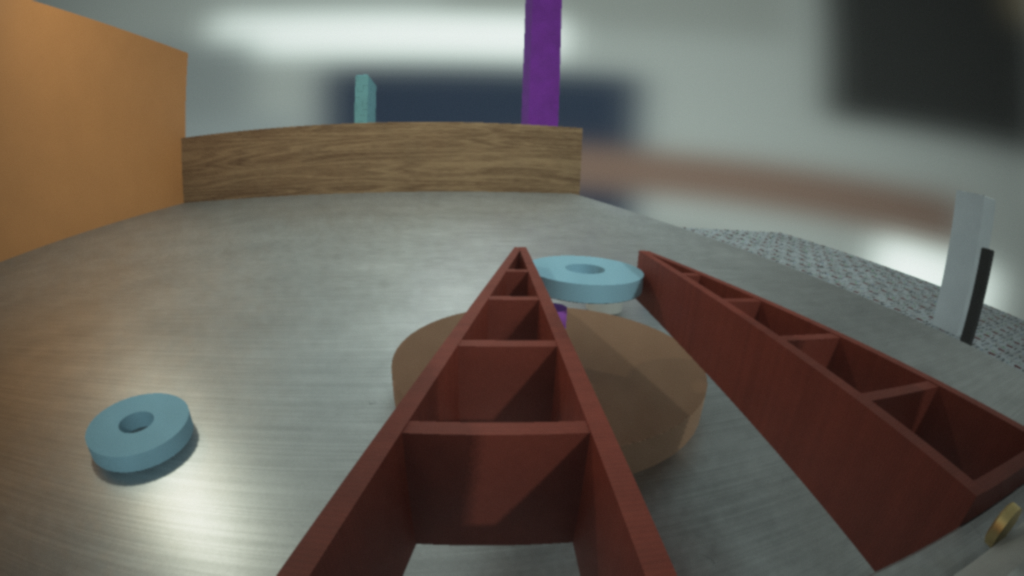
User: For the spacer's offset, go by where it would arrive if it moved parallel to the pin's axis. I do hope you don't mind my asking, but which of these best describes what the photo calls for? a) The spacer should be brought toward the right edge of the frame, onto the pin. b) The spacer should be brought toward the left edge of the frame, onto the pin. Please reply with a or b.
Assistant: b
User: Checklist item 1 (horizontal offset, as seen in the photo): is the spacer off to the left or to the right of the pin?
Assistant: Right
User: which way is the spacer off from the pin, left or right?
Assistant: right
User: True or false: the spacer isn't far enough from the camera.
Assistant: False
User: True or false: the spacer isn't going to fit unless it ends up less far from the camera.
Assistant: True
